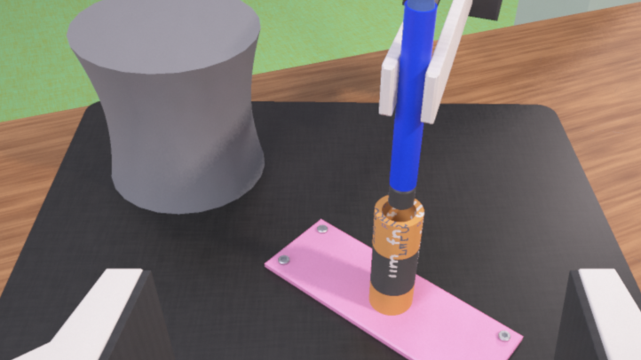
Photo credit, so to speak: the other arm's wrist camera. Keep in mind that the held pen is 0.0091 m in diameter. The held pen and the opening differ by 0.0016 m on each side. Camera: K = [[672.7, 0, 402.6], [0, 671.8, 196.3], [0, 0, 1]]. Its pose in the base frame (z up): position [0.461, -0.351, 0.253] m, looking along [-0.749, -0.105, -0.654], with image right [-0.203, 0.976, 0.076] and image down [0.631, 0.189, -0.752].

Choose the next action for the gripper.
It's lined up and straight, so guide it straight in.
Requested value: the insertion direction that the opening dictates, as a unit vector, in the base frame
[0.00, 0.00, -1.00]
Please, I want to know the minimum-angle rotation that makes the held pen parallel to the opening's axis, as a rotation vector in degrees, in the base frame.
[0, 0, 0]
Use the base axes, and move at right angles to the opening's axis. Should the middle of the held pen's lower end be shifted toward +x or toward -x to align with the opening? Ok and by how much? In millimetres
0 mm
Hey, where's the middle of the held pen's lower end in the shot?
(400, 203)
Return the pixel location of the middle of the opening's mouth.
(399, 210)
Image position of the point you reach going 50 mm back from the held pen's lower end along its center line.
(413, 77)
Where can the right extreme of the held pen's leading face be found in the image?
(410, 204)
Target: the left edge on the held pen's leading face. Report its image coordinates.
(390, 202)
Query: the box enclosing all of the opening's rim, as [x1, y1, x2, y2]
[381, 198, 416, 222]
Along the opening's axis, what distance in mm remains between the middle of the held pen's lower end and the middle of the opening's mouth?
3 mm
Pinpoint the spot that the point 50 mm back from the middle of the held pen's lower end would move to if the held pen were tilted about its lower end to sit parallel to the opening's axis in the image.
(413, 77)
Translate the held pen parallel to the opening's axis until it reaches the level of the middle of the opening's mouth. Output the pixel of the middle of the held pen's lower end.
(400, 209)
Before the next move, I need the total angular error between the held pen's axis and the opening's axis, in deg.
0.1°
